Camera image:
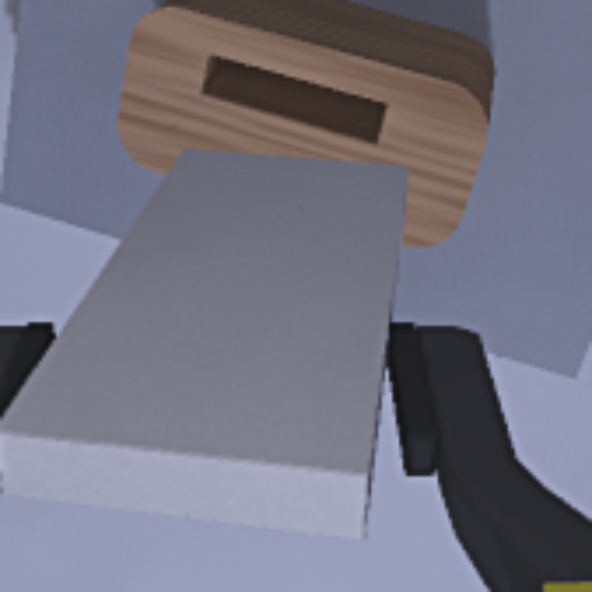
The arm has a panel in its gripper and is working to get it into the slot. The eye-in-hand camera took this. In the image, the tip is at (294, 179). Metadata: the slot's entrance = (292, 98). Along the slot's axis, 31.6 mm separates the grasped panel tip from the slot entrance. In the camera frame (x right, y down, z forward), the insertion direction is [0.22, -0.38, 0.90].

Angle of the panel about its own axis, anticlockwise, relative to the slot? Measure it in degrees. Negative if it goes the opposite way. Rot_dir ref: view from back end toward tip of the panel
11
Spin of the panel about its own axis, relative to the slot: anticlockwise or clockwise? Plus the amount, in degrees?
anticlockwise, 11 degrees
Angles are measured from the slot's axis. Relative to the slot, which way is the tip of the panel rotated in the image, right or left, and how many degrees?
Left, 4 degrees
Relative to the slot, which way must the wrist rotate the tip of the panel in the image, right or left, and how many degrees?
Right, 4 degrees
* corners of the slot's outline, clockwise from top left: (208, 54), (387, 104), (376, 143), (200, 93)
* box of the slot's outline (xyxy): [200, 54, 387, 143]
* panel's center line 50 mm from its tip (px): (199, 427)
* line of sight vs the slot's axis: 22 degrees
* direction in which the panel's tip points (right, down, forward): [0.16, -0.39, 0.90]
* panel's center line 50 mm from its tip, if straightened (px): (162, 414)
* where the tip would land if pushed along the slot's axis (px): (338, 100)
